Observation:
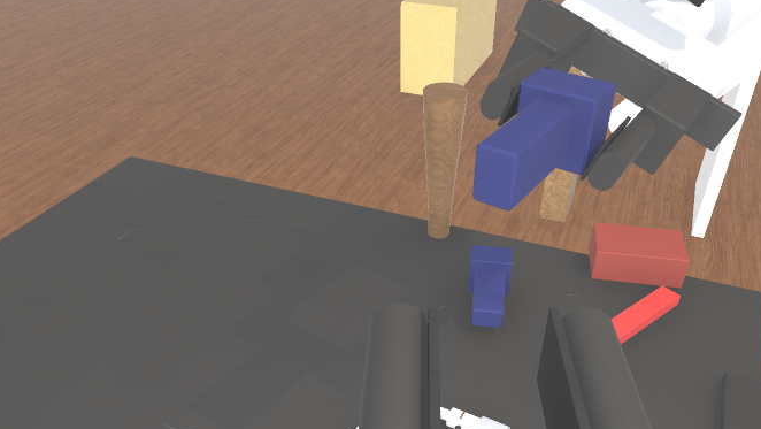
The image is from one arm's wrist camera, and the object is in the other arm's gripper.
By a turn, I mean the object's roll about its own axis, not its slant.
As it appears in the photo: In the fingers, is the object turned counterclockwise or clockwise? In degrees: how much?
20 deg counterclockwise

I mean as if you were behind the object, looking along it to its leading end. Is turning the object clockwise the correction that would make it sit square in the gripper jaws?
no

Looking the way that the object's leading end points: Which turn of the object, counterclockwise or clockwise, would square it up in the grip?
counterclockwise

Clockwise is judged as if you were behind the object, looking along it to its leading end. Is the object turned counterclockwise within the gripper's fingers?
no
